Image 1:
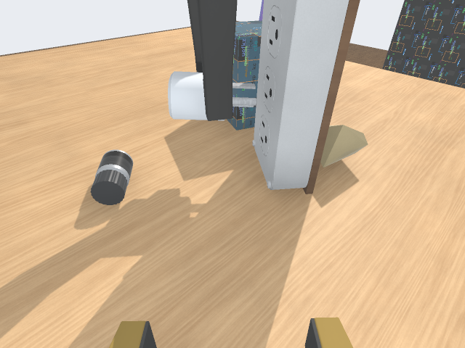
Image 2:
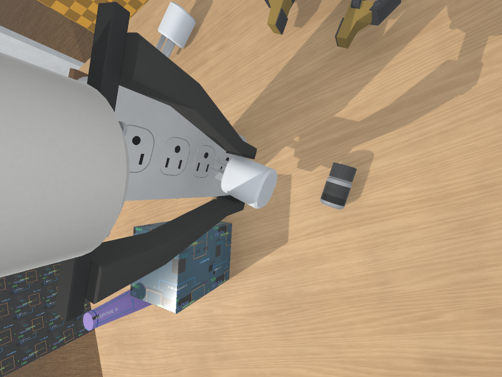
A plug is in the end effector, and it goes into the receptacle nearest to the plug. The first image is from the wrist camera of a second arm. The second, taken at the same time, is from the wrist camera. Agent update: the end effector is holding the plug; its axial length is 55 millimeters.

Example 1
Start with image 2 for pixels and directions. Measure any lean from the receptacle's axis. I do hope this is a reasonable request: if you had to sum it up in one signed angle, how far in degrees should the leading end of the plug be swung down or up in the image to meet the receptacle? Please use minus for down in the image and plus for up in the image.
-4°
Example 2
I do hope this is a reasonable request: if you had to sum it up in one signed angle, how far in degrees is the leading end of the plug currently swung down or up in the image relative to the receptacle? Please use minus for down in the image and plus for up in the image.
+4°
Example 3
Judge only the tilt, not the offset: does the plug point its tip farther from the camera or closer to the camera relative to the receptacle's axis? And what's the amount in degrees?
farther, 2°
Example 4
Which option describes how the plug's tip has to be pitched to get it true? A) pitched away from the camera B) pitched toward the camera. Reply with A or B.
B
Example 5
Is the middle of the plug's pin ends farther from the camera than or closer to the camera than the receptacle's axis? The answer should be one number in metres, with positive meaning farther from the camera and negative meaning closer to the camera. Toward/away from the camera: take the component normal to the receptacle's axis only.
+0.0062
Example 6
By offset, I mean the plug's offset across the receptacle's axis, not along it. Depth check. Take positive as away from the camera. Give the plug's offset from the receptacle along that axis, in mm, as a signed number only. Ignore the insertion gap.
+6.2
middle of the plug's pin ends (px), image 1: [255, 98]
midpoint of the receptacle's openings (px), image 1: [268, 89]
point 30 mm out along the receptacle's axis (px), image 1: [222, 90]
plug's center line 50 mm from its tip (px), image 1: [178, 95]
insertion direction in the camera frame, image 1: [0.99, -0.06, 0.11]
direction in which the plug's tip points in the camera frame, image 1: [1.00, 0.02, 0.08]
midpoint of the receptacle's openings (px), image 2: [204, 161]
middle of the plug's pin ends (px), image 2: [215, 165]
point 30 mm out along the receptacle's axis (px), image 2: [232, 171]
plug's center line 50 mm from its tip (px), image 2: [262, 187]
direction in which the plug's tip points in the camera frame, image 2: [-0.81, -0.38, 0.45]
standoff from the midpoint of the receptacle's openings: 0.0083 m
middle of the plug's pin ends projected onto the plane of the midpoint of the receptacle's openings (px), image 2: [208, 163]
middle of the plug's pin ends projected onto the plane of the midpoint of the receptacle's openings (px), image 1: [267, 98]
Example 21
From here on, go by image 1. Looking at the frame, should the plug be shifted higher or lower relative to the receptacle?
Higher
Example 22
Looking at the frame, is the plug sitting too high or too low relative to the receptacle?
Too low
